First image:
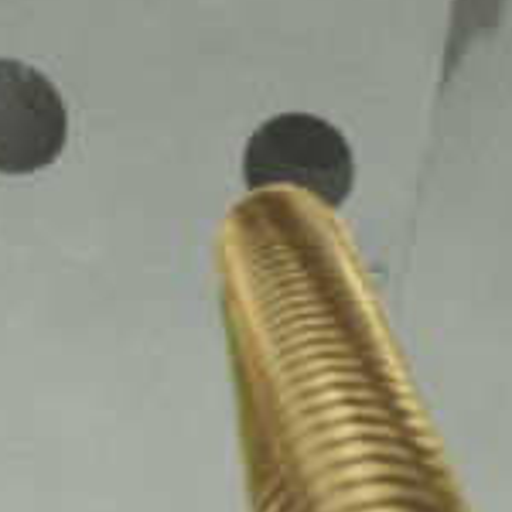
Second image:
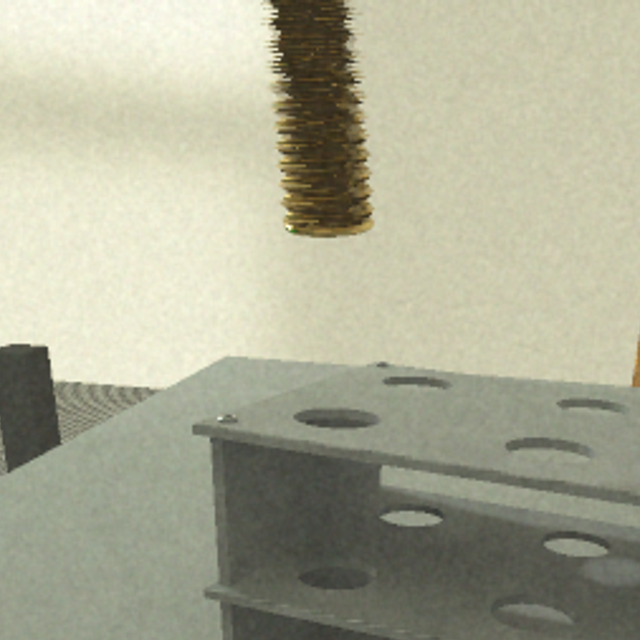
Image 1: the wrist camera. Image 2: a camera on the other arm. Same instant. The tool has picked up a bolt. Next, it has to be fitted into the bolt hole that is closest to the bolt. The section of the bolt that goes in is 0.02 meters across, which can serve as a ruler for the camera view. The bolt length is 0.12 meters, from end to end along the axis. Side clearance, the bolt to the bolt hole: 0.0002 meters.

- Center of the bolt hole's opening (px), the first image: (298, 169)
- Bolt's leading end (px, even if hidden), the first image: (280, 245)
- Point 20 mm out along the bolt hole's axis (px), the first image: (289, 197)
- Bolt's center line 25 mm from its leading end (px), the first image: (298, 310)
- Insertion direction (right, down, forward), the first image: [-0.05, -0.43, 0.90]
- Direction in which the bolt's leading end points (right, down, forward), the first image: [-0.23, -0.47, 0.86]
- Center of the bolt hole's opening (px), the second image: (337, 418)
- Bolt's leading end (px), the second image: (329, 228)
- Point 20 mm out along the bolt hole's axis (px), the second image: (337, 329)
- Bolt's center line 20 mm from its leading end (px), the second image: (320, 121)
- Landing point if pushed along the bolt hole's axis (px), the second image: (329, 417)
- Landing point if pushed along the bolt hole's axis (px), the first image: (299, 179)
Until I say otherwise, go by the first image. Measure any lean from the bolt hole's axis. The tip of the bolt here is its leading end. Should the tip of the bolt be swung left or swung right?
It should be swung right.
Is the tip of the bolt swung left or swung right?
It's swung left.
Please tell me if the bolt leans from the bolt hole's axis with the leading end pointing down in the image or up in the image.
Up
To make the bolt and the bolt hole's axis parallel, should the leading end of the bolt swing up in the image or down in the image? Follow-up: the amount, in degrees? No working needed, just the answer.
3 degrees down
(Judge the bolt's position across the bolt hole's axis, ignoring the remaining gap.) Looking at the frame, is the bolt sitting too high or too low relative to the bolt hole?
Too low
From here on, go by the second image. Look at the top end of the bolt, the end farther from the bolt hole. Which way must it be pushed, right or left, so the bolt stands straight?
Right
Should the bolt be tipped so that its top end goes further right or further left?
right
